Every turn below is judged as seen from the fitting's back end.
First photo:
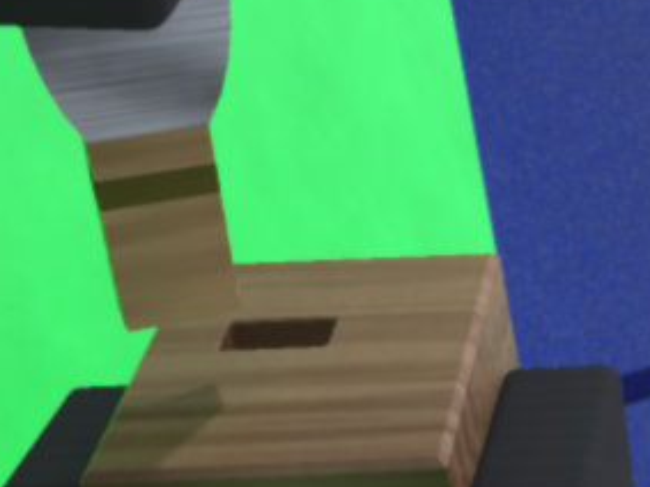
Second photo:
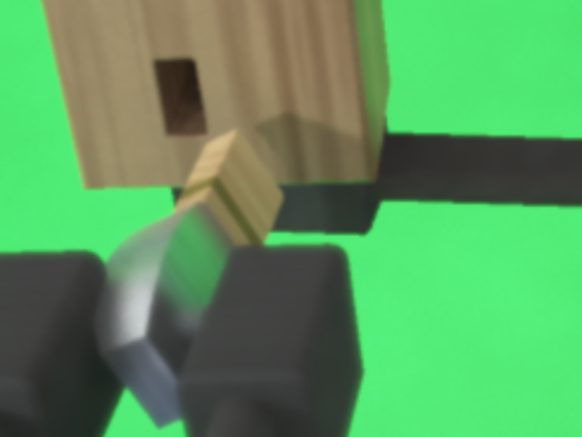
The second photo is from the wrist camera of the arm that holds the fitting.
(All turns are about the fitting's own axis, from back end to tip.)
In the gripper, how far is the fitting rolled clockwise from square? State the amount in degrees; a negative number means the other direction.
-24

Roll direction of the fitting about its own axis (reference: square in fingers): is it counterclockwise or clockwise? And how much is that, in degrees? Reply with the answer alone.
counterclockwise, 24°
